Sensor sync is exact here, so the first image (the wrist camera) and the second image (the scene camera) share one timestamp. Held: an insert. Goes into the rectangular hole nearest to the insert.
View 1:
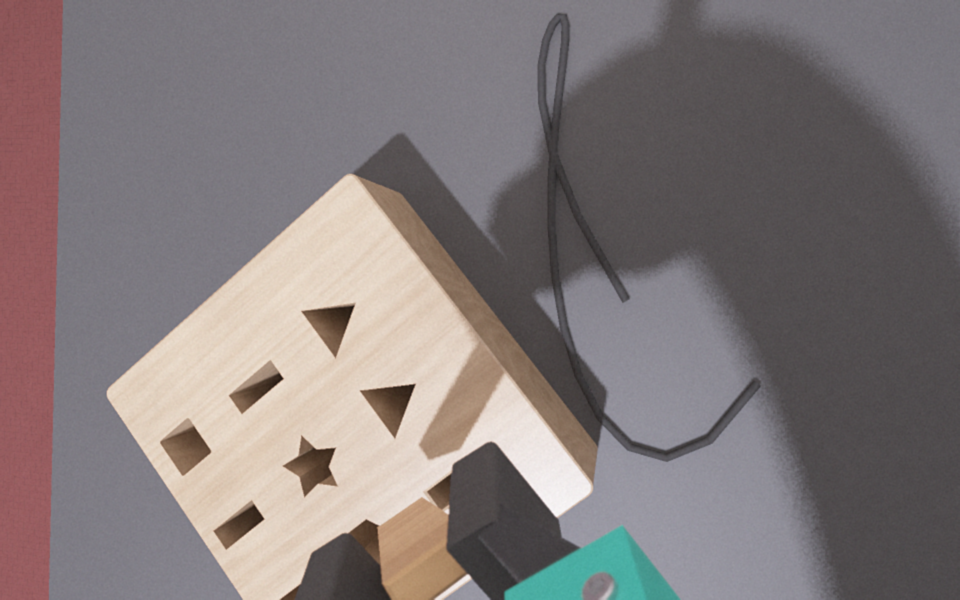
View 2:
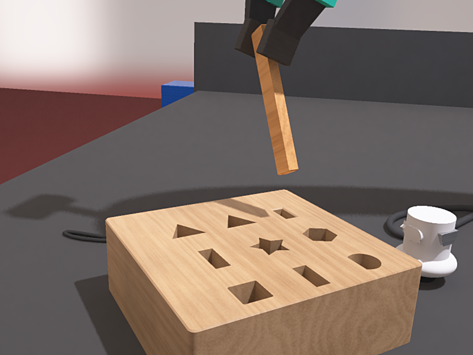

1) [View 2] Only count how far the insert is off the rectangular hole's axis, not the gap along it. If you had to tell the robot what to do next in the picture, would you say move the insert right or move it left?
I'd say move it left.
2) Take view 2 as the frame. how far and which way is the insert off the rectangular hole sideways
0.7 mm right
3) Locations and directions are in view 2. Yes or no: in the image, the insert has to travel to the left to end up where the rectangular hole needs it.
Yes
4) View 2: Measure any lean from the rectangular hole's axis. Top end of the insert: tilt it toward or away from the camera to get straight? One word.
toward
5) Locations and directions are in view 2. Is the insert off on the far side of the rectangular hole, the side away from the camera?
No
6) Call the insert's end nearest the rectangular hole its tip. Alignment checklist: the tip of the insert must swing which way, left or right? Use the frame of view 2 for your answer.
left
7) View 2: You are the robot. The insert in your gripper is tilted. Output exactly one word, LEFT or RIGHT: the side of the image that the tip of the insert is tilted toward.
RIGHT
